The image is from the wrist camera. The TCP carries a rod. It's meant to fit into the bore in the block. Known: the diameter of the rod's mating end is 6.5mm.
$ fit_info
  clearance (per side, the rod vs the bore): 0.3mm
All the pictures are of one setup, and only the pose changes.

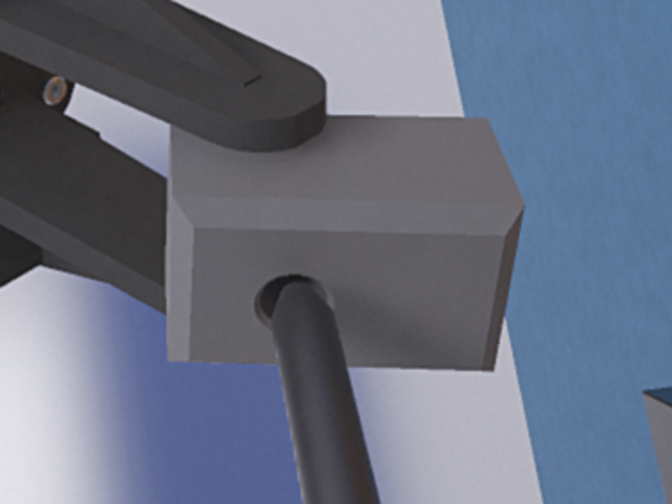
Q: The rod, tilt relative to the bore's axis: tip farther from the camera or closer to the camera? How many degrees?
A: 2° closer

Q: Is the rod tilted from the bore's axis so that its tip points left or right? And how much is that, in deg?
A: 2° left

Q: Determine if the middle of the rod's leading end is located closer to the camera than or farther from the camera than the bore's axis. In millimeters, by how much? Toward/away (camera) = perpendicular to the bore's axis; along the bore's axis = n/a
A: 2.9 mm closer

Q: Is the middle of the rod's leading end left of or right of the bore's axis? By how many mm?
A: 0.5 mm right

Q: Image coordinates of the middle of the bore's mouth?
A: [294, 304]

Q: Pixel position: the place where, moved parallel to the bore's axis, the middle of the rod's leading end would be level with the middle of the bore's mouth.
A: [295, 282]

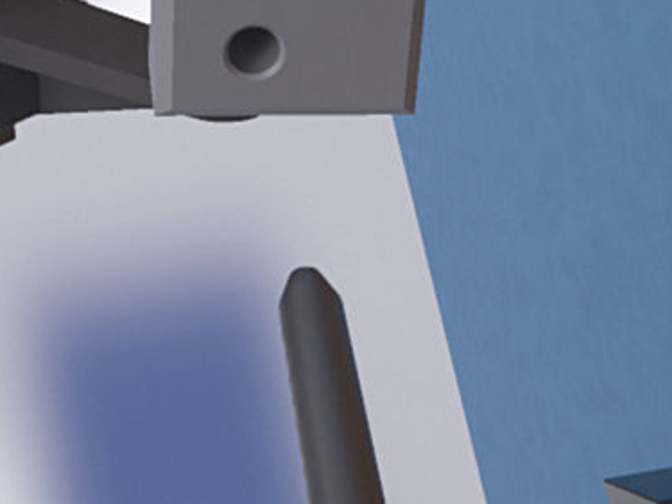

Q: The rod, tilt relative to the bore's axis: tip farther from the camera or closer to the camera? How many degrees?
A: 10° closer

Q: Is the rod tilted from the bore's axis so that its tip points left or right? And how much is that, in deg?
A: 4° right

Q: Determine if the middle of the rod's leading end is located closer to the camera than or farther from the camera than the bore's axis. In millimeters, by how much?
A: 4.6 mm farther

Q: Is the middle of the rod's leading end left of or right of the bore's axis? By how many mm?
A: 1.4 mm left

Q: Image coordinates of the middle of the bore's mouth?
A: [254, 52]

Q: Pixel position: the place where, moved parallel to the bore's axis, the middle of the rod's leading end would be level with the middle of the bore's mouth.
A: [252, 85]

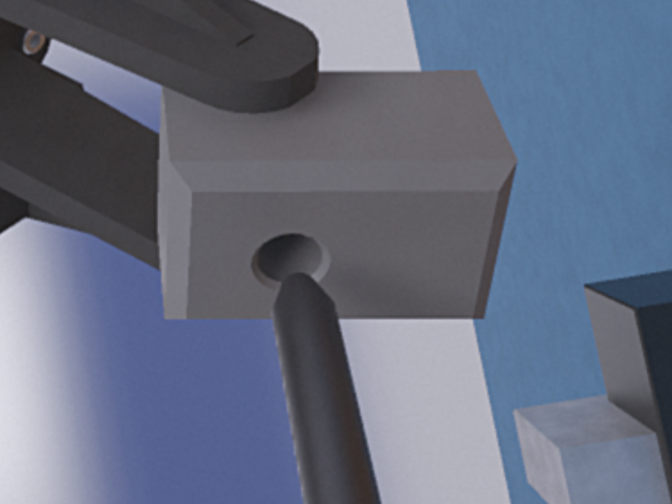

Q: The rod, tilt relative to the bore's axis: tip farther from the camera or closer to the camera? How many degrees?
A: 0°

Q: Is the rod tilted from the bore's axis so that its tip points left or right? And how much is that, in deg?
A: 0°

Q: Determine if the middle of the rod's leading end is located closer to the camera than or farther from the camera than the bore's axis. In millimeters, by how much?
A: 1.6 mm closer

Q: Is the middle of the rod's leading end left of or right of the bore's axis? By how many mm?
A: 0.3 mm right

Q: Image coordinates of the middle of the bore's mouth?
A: [290, 262]

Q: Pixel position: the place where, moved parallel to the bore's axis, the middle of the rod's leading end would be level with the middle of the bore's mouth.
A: [291, 251]
